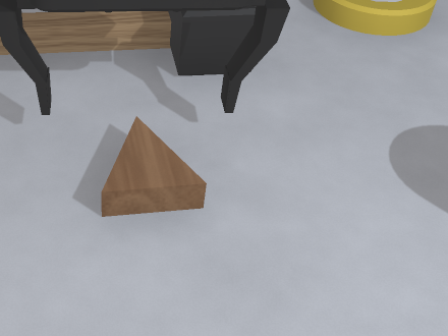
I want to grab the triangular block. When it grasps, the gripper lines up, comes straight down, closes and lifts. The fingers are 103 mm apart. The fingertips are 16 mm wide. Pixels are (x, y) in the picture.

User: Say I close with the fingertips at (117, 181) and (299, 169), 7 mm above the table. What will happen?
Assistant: A finger hits the triangular block on the way in.
